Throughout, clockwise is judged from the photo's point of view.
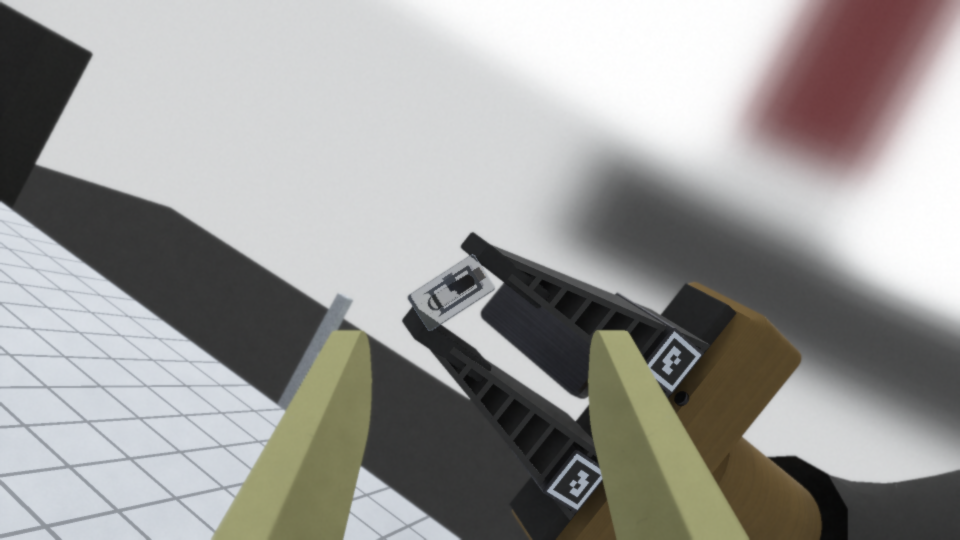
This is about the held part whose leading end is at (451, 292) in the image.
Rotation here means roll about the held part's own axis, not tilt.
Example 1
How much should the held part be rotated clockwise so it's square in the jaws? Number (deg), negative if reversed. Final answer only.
-19
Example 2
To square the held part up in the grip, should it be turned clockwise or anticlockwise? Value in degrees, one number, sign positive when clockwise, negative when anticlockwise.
-19
